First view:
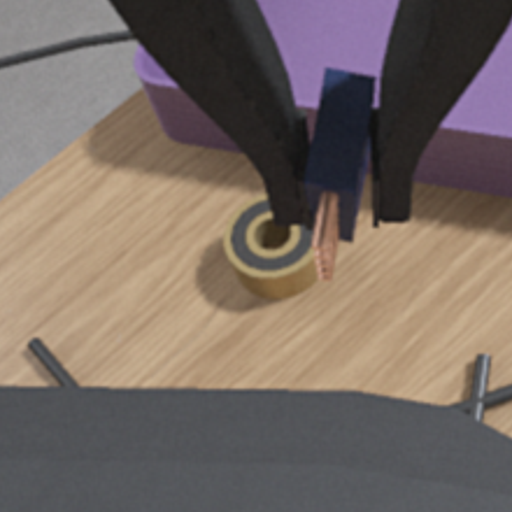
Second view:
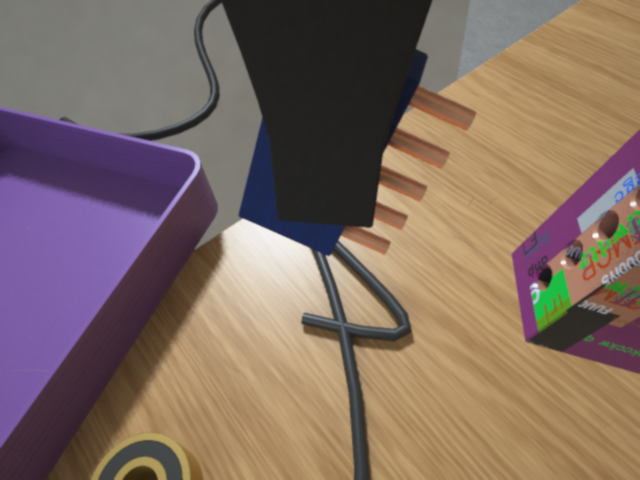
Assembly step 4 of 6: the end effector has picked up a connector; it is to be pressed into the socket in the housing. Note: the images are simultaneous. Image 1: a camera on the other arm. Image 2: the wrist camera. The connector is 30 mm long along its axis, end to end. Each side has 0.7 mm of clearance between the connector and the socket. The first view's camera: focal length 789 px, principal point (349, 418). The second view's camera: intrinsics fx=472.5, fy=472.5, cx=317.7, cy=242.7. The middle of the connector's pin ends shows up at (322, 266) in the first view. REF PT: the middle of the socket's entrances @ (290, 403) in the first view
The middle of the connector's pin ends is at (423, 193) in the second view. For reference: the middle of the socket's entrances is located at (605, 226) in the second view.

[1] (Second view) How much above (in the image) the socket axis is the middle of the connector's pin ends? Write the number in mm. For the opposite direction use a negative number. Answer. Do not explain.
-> -4.0
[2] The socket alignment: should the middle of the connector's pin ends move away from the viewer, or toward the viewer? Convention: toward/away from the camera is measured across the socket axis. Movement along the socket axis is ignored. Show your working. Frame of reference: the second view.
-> The second view: leading end at (423, 193), socket at (605, 226)
The first view: leading end at (322, 266), socket at (290, 403)
Let g be the gap along the axis, d the offset away from the second view's camera, and s the offset downward in the second view
s ≈ 4.0 mm
In the second view it looks 27.8 mm out along the axis: 0.8 g + 0.6 d - 0.02 s = 27.8
In the first view it looks 5.9 mm across the axis (right is positive): 0.83 d - 0.55 s = 5.9
Solving: g = 27.5 mm, d = 9.8 mm
=> toward
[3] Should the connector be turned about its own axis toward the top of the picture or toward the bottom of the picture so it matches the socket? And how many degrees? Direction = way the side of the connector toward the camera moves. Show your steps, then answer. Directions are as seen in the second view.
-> Across its leading end, its midline runs from (384, 252) to (476, 113)
Matched to the socket, that would run from (385, 250) to (475, 114)
So it's rolled about 2° toward the top of the picture
=> down, 2°
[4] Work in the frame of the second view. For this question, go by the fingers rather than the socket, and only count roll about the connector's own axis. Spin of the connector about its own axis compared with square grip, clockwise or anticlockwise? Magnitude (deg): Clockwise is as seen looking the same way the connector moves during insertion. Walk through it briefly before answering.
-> Across its leading end, its midline runs from (384, 252) to (476, 113)
Square in the fingers, that would run from (385, 249) to (475, 115)
So it's rolled about 3° anticlockwise
=> anticlockwise, 3°
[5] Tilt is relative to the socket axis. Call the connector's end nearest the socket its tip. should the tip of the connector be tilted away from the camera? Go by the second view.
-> yes
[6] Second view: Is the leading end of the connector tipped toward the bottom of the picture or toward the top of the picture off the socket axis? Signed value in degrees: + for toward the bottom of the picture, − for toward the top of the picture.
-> 6
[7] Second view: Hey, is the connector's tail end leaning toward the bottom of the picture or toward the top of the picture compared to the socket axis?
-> up
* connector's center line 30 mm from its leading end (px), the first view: (350, 116)
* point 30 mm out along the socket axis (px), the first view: (292, 242)
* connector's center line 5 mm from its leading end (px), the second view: (397, 182)
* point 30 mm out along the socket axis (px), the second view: (434, 171)
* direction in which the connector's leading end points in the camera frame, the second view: [0.91, 0.40, 0.02]
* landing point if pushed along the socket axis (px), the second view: (561, 237)
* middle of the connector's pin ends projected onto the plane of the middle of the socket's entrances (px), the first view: (320, 405)
